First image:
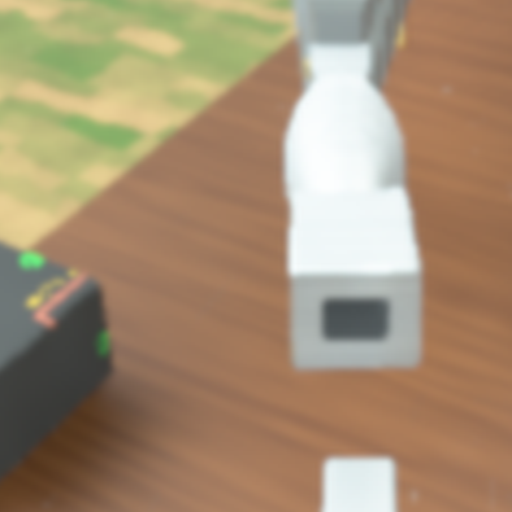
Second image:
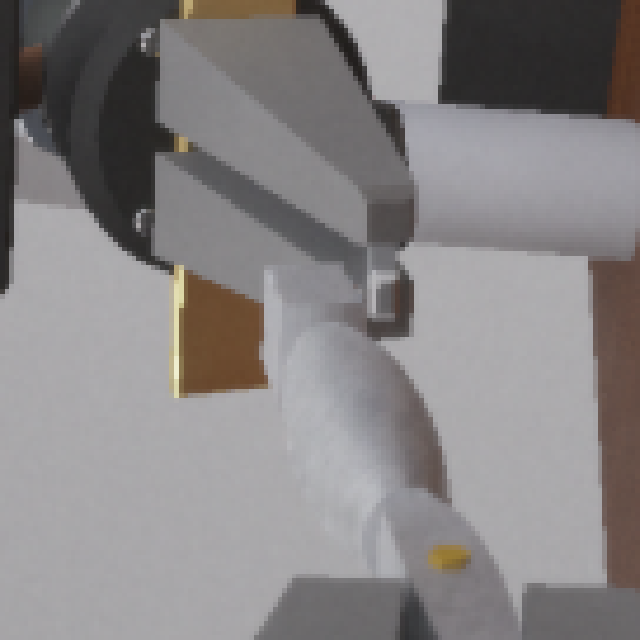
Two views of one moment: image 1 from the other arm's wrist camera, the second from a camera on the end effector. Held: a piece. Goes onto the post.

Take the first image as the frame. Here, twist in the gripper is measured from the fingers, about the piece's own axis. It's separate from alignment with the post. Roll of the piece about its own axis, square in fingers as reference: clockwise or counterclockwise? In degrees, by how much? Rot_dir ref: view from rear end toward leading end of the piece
0 deg
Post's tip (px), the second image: (384, 298)
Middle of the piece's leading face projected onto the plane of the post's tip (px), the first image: (355, 367)
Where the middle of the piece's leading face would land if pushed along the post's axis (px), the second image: (303, 294)
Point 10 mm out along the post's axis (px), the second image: (386, 324)
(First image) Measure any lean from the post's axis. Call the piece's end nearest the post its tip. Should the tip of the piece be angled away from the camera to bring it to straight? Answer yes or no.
yes
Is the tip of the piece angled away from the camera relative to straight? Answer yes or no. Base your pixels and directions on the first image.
no
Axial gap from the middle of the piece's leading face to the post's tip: 6 mm
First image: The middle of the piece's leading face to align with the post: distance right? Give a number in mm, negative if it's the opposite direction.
0
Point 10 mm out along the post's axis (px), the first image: (360, 389)
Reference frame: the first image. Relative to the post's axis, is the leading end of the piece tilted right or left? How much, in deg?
Right, 2 deg
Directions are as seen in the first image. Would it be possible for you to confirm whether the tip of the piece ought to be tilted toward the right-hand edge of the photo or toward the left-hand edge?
It ought to be tilted toward the left-hand edge.
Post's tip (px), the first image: (360, 470)
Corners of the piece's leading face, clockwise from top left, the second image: (264, 264), (341, 261), (339, 357), (261, 362)
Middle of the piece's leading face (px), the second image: (301, 311)
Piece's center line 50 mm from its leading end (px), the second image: (378, 477)
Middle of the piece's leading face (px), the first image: (355, 319)
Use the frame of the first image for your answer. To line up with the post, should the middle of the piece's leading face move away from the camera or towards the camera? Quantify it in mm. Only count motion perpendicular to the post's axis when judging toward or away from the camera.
Away, 10 mm
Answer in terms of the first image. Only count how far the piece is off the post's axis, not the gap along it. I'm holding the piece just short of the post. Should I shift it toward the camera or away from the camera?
I should shift it away from the camera.
